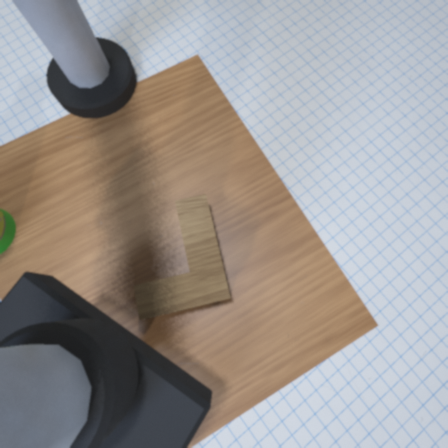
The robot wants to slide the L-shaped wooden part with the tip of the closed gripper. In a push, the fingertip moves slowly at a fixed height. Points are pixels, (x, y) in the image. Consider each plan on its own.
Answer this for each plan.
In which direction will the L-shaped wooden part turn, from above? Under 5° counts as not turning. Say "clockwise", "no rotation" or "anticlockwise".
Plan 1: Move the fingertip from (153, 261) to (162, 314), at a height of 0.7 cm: anticlockwise
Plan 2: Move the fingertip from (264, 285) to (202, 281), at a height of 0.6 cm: clockwise
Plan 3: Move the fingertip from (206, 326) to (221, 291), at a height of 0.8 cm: anticlockwise
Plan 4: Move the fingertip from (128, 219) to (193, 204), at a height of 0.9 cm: clockwise
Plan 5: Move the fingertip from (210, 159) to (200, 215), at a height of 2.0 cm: no rotation
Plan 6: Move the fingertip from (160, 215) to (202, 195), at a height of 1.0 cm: clockwise
